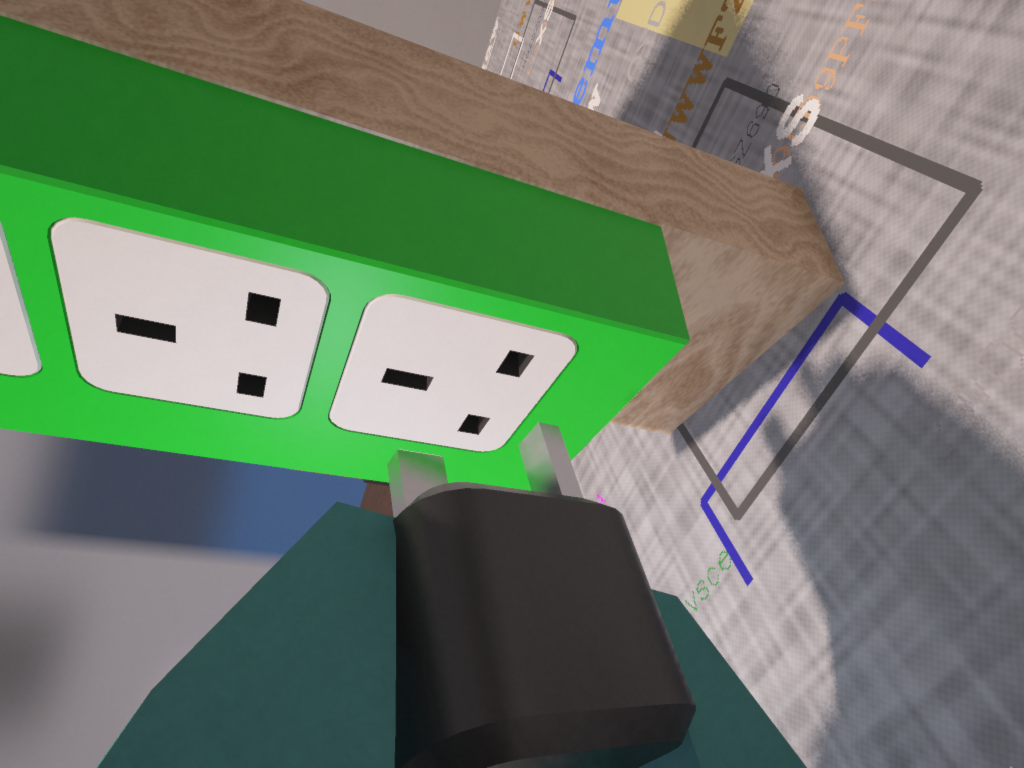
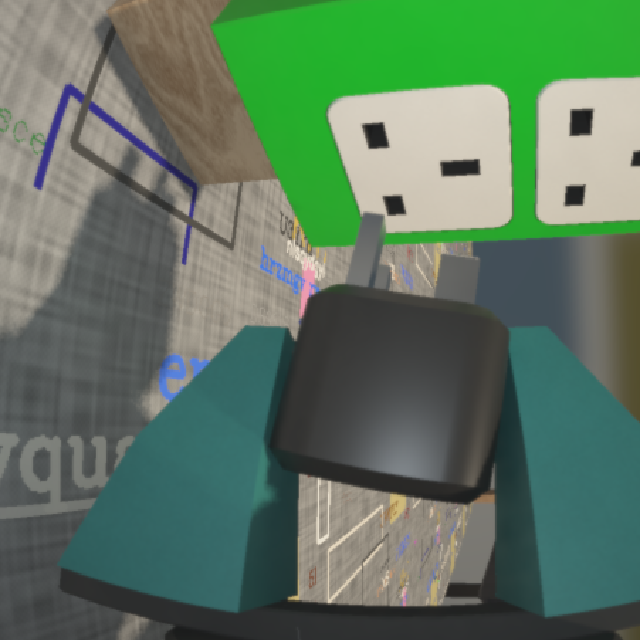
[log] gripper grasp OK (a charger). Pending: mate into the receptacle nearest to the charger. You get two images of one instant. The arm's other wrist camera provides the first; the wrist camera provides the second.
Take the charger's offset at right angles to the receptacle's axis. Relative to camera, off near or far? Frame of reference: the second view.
Far
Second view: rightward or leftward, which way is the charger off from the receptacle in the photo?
rightward
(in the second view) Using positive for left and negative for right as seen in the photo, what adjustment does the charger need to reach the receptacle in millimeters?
+0.8 mm
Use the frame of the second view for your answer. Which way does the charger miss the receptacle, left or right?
right
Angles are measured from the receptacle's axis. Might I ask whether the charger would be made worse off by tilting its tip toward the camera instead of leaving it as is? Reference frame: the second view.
Yes
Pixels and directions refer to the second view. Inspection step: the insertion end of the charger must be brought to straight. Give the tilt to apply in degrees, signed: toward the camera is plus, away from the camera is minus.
-10.5°
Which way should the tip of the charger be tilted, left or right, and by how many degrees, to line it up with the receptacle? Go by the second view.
Left, 5.5 degrees
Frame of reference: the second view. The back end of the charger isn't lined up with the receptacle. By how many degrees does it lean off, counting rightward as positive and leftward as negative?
-5.5°
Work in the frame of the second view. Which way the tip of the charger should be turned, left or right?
It should be turned to the left.
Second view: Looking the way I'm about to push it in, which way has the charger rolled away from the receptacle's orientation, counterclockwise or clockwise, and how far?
Clockwise, 9.7°.
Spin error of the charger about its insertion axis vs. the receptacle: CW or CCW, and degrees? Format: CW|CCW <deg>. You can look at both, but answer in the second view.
CW 9.7
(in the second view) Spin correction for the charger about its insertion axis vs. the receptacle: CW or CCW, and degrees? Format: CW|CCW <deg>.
CCW 9.7
